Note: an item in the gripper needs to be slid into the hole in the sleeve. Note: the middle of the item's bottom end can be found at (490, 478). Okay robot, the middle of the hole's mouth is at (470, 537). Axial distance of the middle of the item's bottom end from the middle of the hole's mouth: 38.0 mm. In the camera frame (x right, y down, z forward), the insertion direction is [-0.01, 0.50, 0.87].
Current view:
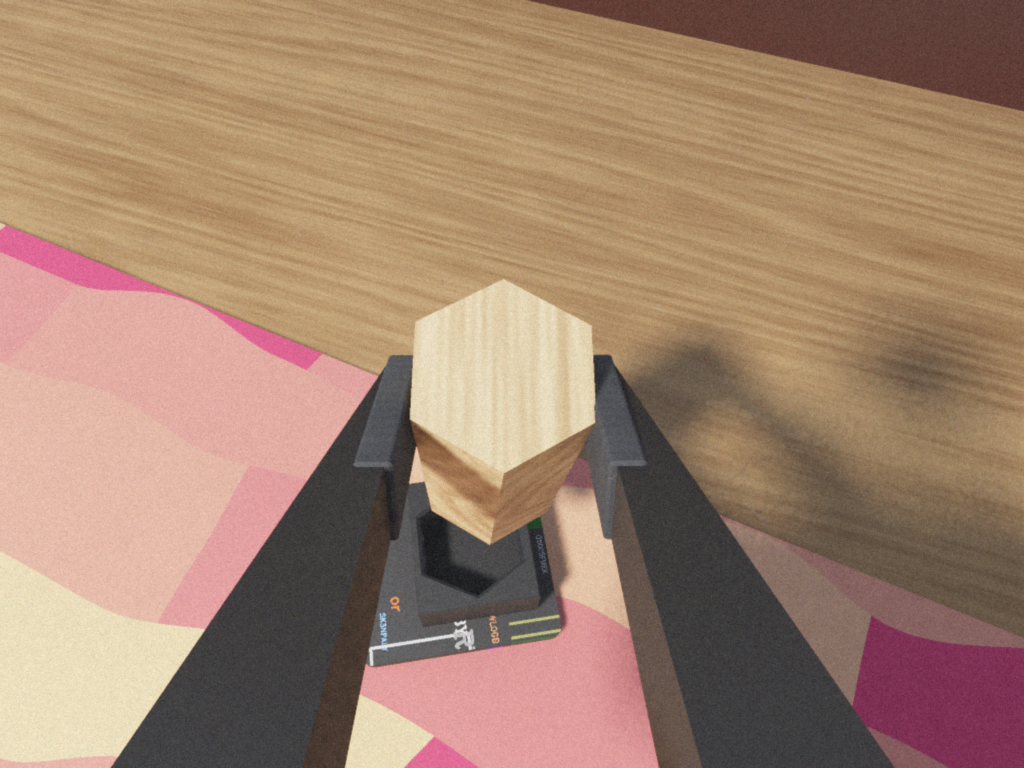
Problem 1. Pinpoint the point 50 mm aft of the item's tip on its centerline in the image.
(497, 419)
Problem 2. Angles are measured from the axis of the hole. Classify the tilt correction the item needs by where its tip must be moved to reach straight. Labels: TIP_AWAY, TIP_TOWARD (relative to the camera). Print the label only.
TIP_TOWARD
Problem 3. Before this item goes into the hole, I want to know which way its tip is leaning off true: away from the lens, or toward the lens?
Away from the lens
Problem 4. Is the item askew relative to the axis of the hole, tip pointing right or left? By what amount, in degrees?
left, 1.5 deg
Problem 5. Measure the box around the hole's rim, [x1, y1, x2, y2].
[419, 487, 522, 592]
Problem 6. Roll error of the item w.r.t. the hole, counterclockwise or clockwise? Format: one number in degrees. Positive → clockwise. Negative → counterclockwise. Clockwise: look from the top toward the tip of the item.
8.5
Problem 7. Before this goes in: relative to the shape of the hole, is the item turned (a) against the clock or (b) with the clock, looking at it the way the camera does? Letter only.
b
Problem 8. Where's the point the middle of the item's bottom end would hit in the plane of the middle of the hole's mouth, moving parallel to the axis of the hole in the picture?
(490, 523)
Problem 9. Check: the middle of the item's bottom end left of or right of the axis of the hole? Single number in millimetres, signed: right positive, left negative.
6.4
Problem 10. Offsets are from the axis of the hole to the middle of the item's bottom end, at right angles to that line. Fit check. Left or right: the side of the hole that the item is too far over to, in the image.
Right
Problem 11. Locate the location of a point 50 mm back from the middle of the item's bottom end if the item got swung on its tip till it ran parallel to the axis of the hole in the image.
(489, 386)
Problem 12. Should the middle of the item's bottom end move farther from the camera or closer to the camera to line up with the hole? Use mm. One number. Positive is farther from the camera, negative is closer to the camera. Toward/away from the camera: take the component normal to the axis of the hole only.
-4.1
